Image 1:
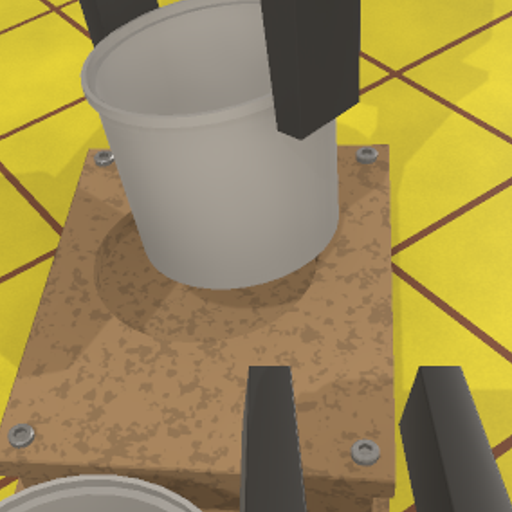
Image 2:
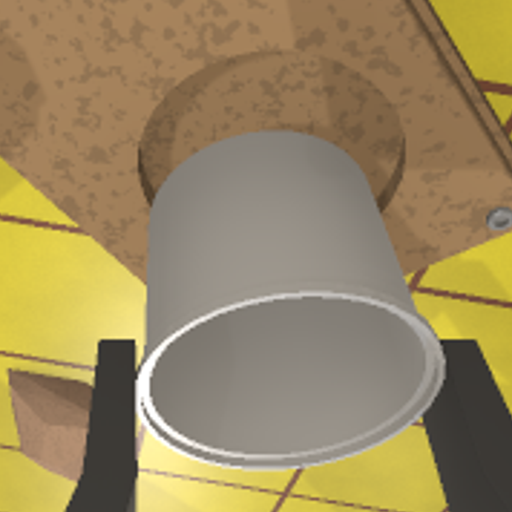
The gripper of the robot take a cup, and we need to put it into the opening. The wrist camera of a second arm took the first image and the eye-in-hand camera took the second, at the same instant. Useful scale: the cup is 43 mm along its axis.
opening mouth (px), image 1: [204, 258]
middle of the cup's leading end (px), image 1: [239, 224]
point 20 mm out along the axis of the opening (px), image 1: [195, 188]
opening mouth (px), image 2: [267, 170]
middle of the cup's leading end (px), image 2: [258, 222]
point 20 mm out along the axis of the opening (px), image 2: [266, 241]
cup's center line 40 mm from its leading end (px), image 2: [283, 381]
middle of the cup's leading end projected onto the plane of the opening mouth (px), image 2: [258, 213]
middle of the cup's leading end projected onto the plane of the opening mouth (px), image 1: [240, 234]
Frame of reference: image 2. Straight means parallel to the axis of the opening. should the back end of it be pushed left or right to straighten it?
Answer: left
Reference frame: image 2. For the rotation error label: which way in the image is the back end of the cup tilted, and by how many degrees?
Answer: Right, 7.0°
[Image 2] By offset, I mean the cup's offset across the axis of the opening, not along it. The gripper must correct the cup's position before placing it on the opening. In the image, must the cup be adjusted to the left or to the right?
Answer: To the right
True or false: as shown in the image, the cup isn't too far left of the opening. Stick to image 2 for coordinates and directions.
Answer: False
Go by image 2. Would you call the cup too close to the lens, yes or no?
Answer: No
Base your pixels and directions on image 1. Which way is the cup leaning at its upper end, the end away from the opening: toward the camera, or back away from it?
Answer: Back away from it
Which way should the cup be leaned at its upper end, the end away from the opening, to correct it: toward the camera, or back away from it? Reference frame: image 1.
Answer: Toward the camera
